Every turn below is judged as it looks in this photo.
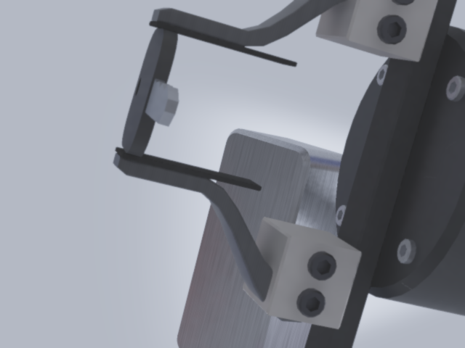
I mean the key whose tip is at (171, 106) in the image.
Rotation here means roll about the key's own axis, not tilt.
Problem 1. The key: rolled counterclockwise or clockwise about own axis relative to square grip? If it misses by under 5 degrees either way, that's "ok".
ok
